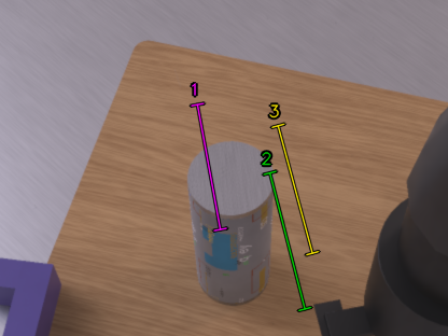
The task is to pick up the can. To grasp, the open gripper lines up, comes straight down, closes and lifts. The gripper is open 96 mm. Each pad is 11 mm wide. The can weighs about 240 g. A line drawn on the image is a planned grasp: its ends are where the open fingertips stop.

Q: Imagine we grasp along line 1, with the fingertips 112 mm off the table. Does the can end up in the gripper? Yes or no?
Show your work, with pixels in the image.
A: Open fingertips: [197, 104] and [220, 229]
Way in: a finger hits the can at [228, 211].
Answer: No
